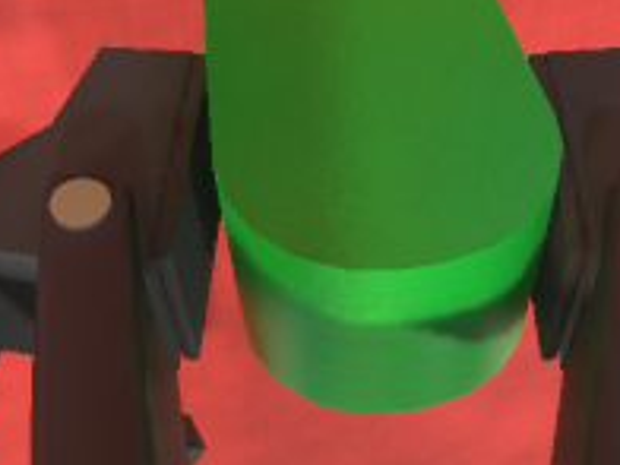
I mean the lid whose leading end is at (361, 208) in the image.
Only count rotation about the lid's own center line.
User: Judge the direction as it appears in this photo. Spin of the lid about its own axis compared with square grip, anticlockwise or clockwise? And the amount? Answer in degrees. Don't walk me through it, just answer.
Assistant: 11 deg anticlockwise

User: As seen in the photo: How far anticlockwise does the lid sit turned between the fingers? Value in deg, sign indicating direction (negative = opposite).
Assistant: 11

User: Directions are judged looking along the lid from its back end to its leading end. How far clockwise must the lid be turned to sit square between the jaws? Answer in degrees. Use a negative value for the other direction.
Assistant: 11

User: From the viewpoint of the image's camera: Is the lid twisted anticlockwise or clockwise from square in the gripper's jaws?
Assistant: anticlockwise
